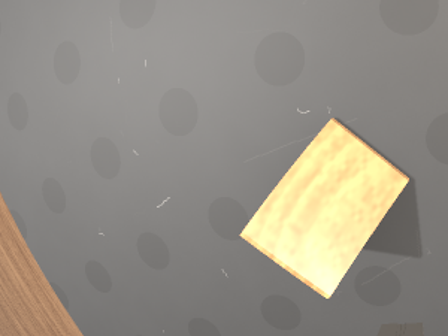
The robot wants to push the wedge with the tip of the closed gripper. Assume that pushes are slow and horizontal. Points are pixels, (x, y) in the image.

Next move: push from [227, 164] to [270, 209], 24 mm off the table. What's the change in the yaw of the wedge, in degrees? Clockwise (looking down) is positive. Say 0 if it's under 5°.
-14
